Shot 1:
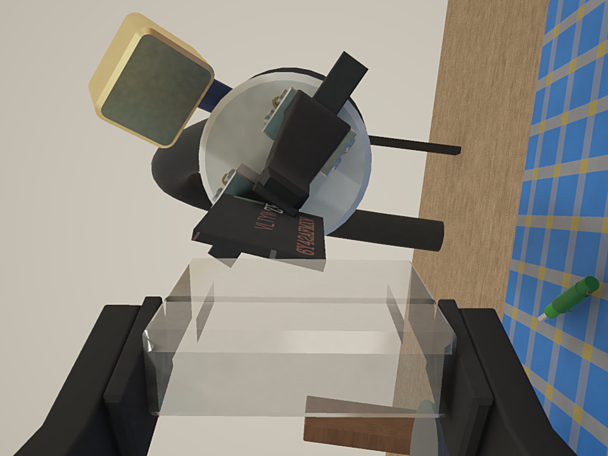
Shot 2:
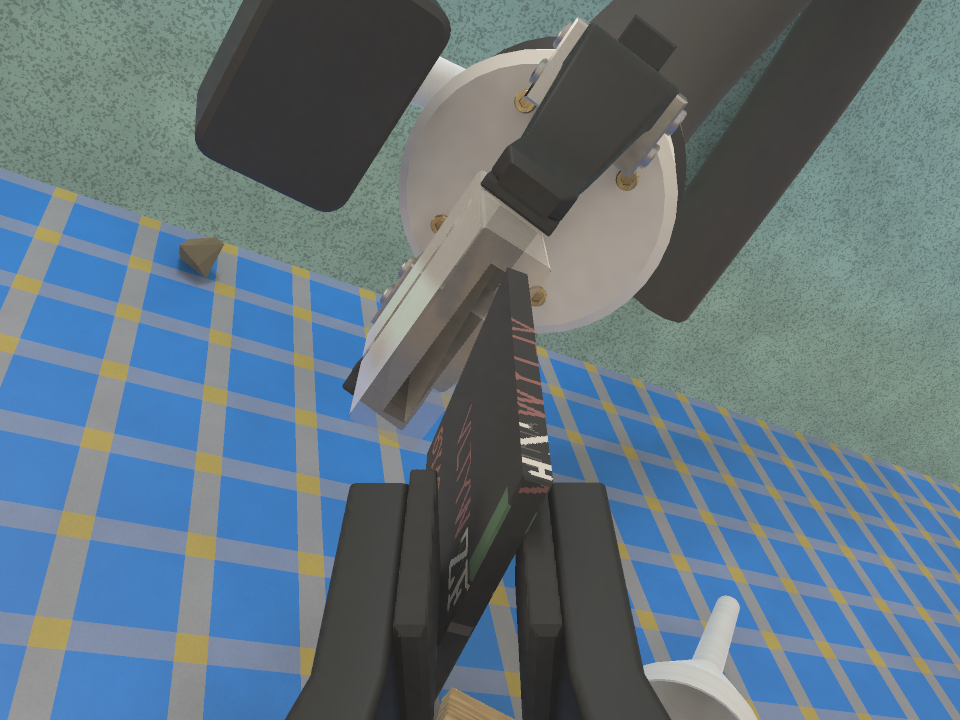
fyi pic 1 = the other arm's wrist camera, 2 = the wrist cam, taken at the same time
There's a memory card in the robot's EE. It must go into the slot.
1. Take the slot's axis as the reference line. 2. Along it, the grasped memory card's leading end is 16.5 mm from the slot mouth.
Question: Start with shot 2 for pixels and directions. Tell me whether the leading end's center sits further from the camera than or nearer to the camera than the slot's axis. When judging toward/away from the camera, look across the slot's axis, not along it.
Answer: Nearer
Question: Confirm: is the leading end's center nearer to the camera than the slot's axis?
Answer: Yes
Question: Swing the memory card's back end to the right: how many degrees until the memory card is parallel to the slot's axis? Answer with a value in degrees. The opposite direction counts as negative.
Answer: 1
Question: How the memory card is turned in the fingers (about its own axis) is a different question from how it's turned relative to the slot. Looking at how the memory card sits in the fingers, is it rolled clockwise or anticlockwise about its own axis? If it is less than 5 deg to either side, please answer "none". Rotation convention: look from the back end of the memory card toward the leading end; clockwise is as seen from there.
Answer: Clockwise
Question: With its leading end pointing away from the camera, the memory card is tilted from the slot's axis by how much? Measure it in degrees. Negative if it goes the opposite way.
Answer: -1
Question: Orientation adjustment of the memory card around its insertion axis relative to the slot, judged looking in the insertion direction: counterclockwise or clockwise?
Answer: clockwise
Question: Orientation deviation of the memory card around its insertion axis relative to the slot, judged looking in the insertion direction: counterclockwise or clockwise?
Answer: counterclockwise
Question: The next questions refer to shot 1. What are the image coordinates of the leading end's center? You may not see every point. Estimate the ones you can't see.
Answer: [258, 251]
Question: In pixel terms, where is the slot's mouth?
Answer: [300, 291]
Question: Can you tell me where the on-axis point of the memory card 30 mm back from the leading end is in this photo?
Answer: [272, 211]
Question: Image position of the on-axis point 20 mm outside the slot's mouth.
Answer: [301, 249]
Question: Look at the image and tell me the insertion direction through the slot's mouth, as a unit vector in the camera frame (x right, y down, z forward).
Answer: [0.01, 0.28, -0.96]
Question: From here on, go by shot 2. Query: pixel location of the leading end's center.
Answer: [474, 368]
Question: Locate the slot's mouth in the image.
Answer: [445, 347]
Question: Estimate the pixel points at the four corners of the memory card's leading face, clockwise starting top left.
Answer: [507, 266], [527, 273], [445, 457], [427, 452]
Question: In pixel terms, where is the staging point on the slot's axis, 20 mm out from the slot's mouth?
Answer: [440, 440]
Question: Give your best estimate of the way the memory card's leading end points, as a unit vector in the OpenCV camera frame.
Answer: [-0.01, -0.52, 0.85]
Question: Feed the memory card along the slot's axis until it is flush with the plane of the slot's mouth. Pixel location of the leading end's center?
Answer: [472, 299]
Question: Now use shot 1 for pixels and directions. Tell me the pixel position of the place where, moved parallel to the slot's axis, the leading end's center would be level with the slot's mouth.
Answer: [249, 286]
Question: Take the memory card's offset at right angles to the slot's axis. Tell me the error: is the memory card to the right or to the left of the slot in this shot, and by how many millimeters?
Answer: To the left, 7.5 millimeters
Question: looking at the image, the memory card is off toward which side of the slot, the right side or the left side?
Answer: the left side
